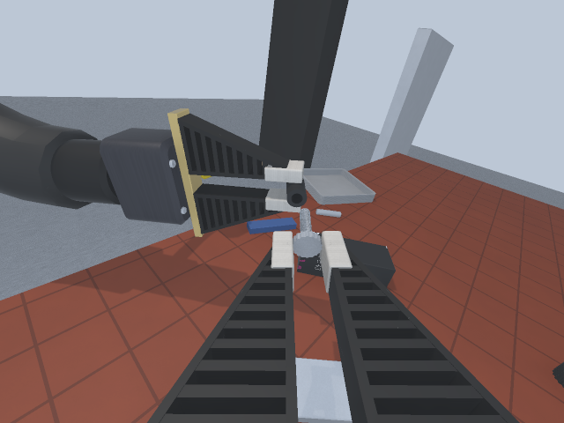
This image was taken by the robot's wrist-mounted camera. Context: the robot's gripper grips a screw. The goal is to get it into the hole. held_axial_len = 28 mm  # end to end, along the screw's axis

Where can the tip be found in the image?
[304, 212]
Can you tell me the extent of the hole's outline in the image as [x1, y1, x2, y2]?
[291, 193, 302, 203]
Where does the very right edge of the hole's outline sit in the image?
[302, 197]
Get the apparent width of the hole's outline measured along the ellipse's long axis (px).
12 px
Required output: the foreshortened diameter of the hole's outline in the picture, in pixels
10 px
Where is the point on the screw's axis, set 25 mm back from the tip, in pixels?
[306, 243]
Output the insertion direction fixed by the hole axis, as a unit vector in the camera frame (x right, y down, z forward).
[0.01, -0.54, 0.84]
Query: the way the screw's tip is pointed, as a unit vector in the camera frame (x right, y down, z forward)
[0.03, -0.60, 0.80]
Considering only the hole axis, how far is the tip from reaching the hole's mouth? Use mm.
13.7 mm
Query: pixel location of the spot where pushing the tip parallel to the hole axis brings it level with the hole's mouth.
[303, 200]
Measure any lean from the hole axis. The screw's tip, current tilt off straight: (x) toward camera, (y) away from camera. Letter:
x
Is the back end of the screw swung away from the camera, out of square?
Yes
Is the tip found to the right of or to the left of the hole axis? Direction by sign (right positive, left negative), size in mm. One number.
3.7
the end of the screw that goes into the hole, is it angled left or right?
right
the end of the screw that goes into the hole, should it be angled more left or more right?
left
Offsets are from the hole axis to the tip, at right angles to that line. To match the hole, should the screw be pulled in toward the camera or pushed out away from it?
Pulled in
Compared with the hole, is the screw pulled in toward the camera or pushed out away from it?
Pushed out
